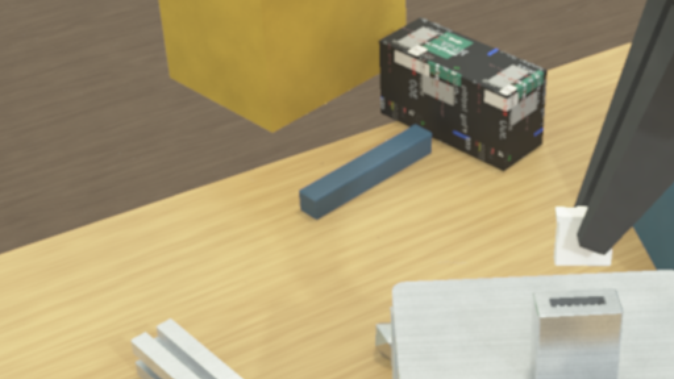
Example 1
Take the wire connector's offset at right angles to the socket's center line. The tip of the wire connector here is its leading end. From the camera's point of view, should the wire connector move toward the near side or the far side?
Toward the near side.
